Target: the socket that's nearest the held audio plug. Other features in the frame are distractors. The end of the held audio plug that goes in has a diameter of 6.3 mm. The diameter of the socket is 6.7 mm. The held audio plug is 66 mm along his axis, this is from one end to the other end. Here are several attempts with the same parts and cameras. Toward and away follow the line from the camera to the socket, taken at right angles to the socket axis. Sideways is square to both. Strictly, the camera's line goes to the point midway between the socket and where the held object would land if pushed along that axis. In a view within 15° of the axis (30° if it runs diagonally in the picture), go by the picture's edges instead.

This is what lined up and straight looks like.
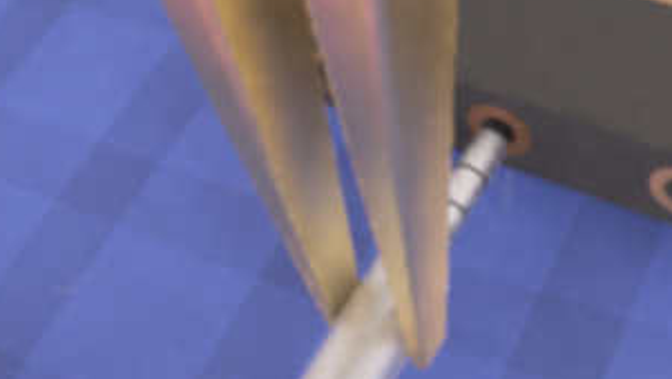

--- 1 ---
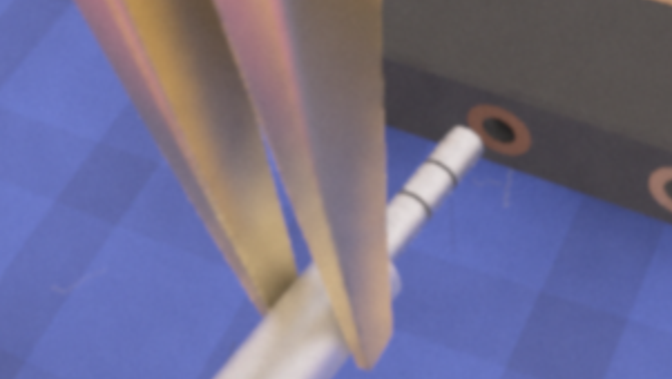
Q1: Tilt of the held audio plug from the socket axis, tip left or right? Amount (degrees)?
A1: Right, 6 degrees
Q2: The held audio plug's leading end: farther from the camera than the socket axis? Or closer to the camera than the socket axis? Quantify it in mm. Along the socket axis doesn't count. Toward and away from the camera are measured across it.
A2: Closer, 10 mm
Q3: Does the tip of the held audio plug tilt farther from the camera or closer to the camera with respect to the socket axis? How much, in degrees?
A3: Farther, 3 degrees
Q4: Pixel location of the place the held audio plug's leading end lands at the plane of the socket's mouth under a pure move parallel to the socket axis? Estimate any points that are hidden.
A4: (499, 90)

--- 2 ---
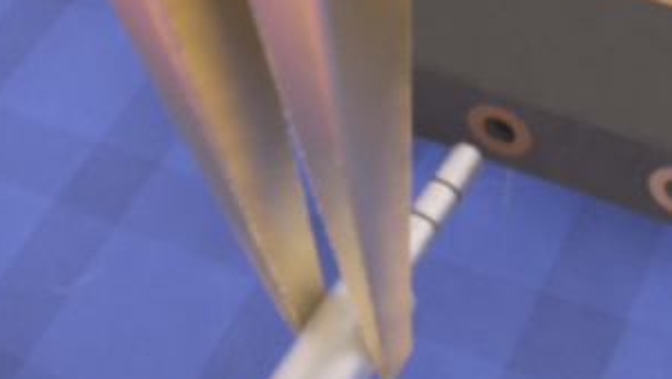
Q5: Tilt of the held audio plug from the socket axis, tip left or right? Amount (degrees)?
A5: Right, 2 degrees
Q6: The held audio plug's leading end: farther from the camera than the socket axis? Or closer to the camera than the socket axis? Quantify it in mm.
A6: Farther, 1 mm
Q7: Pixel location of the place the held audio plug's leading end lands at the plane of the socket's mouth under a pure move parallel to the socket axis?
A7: (486, 126)

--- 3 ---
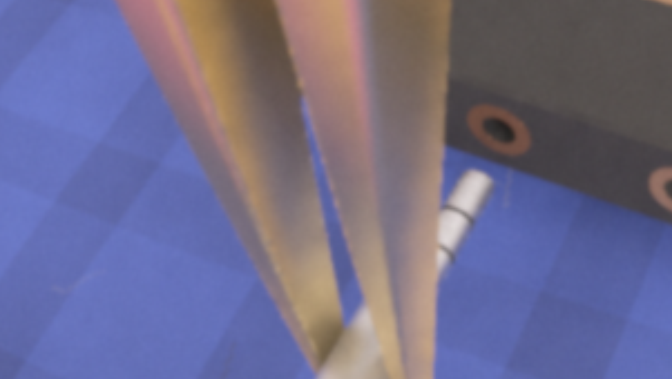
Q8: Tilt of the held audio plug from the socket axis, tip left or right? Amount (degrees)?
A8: 0 degrees
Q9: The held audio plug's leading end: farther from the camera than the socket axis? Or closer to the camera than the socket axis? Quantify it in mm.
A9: Farther, 1 mm
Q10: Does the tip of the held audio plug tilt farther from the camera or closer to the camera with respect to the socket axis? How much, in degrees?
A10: Farther, 1 degree
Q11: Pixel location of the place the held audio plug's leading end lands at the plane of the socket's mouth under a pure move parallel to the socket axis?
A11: (505, 138)

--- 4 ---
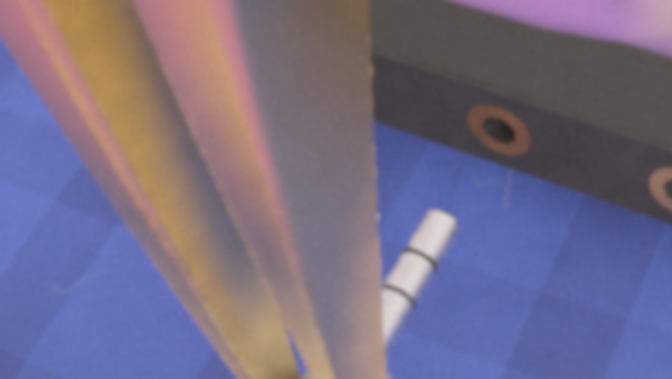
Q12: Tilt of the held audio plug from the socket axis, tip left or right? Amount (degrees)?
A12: 0 degrees
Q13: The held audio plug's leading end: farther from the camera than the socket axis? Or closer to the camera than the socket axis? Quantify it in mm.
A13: 0 mm
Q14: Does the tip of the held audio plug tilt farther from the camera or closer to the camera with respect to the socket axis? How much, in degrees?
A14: 0 degrees
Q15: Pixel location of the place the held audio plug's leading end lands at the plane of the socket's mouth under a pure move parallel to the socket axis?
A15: (498, 130)

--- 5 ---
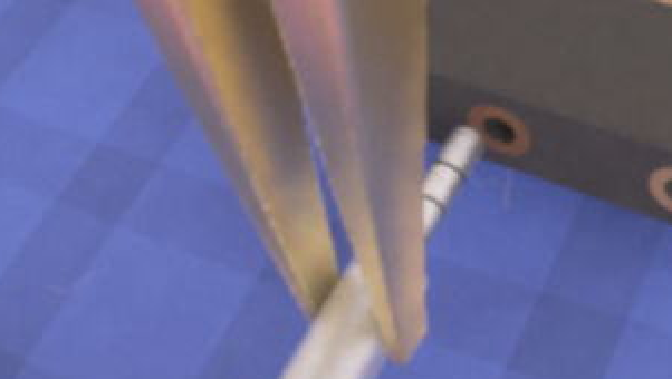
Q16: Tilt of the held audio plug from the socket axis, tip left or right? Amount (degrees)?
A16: Left, 1 degree
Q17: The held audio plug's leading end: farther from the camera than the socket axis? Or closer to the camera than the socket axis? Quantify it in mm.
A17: Farther, 2 mm
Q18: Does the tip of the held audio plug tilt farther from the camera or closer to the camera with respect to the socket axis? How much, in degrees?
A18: Farther, 1 degree
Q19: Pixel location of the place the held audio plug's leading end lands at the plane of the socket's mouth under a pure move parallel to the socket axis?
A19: (478, 124)
